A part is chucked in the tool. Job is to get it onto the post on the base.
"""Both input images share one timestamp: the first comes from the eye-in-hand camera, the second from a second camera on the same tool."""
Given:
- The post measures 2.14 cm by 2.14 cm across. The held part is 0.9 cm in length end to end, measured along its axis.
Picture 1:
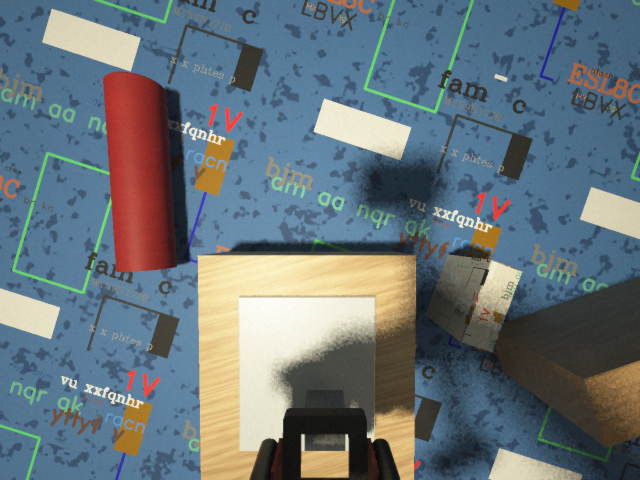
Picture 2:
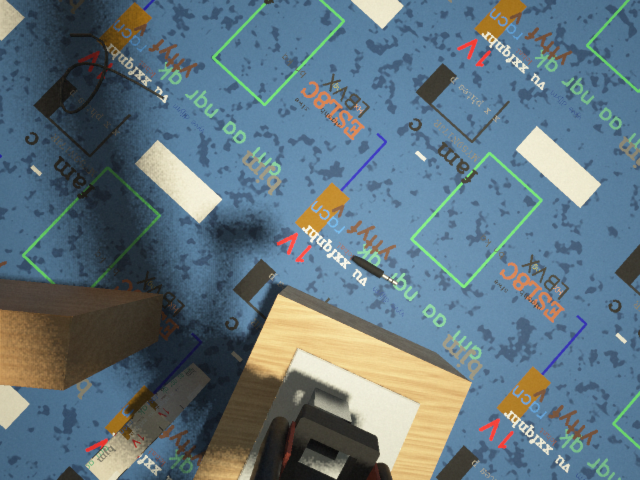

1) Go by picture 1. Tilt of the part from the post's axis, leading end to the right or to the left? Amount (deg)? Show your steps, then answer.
Leading end at (324, 451)
10 mm back along its center line: (324, 463)
If it were straight, that would be at (324, 468)
The difference has a component of 0.1 px to the right
At about 2.3 px/mm, that's 0.1 / 2.3 = 0.0 mm
Its back end leans asin(0.0 / 10) = 0° that way
Final answer: 0°

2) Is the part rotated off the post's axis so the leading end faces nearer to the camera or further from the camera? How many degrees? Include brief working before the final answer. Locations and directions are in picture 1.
If it were straight, the part would be seen about 38° from end-on
It's seen about 27° from end-on
Its back end leans 38 - 27 = 11° nearer to the camera, so its leading end points further from the camera
Final answer: 11° further
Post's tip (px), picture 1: (324, 431)
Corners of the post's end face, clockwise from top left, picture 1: (304, 410), (345, 410), (345, 451), (304, 451)
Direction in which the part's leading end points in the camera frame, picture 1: [0.00, 0.16, 0.99]
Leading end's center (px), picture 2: (324, 451)
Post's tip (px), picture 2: (324, 432)
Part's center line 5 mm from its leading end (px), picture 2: (324, 460)
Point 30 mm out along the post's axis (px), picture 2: (325, 478)
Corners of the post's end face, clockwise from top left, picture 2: (314, 405), (351, 422), (334, 460), (297, 443)
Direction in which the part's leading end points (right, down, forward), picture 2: [0.07, -0.14, 0.99]
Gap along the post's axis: 13.8 mm
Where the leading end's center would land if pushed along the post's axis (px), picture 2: (324, 432)
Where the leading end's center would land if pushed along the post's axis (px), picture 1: (324, 431)

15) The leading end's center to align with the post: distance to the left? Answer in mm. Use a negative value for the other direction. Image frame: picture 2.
0.0
